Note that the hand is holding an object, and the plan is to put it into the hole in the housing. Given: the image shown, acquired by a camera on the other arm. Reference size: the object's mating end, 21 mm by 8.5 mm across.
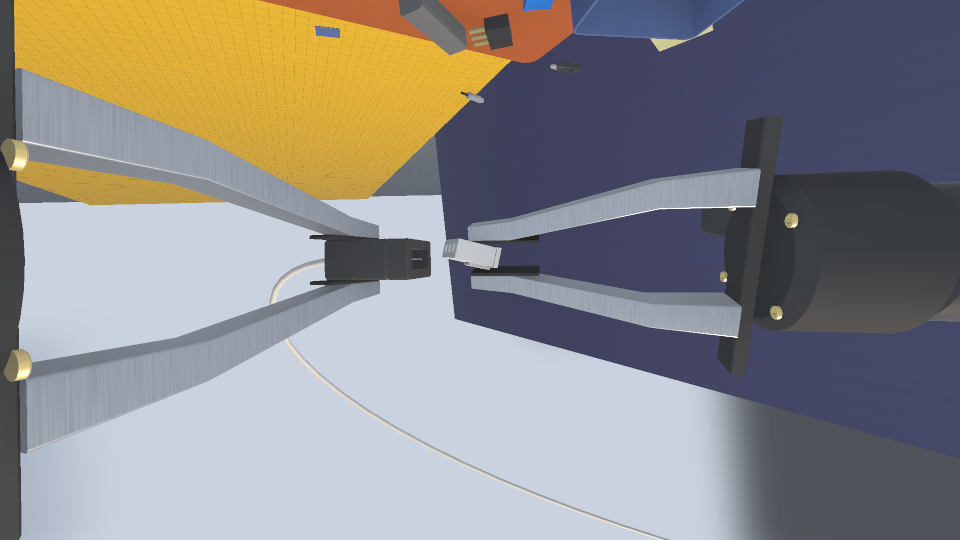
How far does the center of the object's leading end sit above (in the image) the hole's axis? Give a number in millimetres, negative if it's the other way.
4.6
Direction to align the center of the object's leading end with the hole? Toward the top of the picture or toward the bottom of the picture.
Down
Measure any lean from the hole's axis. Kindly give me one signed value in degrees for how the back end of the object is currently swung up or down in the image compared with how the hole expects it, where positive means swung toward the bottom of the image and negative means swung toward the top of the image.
+13°
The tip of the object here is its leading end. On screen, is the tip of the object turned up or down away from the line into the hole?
up
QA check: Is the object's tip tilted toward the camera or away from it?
The tip is tilted 32° toward the camera.
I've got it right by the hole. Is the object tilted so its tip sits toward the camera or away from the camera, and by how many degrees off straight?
Tip toward the camera, 32°
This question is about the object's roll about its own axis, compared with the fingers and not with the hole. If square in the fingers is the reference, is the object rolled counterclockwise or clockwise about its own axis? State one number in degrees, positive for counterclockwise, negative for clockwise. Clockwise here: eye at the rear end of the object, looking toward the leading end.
-12
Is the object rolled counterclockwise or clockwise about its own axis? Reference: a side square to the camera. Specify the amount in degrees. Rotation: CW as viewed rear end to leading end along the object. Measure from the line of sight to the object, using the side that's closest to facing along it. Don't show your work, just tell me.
Clockwise, 4 deg
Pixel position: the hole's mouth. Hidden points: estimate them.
[420, 259]
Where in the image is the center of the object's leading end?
[449, 248]
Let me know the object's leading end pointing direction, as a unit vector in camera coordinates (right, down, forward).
[-0.90, -0.21, -0.37]
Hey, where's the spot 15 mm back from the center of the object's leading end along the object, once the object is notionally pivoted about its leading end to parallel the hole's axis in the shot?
[482, 247]
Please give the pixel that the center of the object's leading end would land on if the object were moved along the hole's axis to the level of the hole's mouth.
[420, 248]
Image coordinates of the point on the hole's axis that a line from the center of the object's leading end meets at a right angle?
[449, 258]
